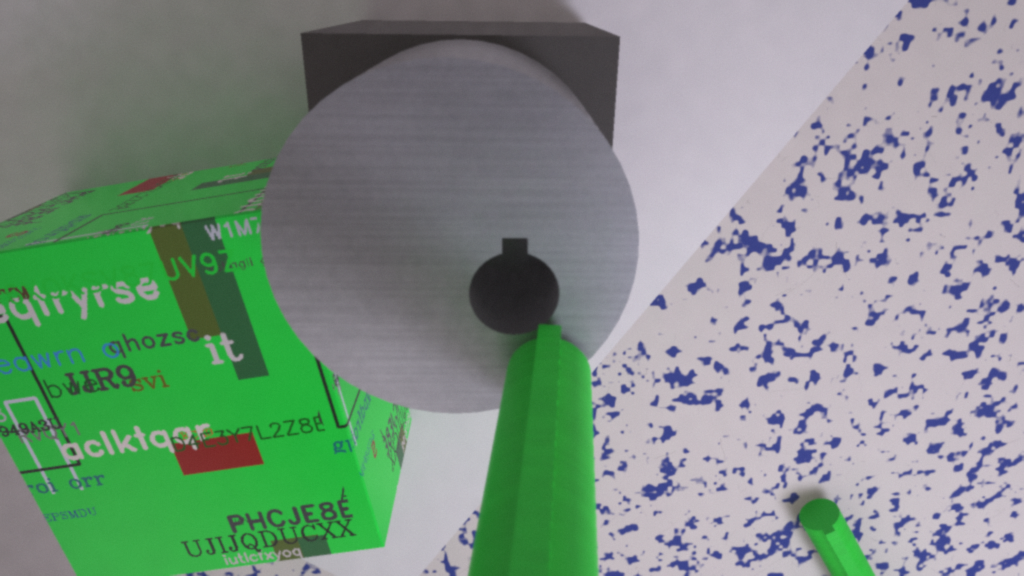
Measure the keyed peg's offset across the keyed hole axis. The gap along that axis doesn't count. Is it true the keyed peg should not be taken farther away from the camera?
Yes
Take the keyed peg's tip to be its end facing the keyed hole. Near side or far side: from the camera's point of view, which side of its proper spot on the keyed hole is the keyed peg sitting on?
Far side
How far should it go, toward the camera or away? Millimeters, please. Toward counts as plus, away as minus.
+19.2 mm
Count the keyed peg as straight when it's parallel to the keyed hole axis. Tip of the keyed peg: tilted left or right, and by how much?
Right by 6°
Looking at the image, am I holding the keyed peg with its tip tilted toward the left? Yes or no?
No
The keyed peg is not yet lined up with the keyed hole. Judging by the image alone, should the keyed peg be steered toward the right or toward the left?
Toward the left
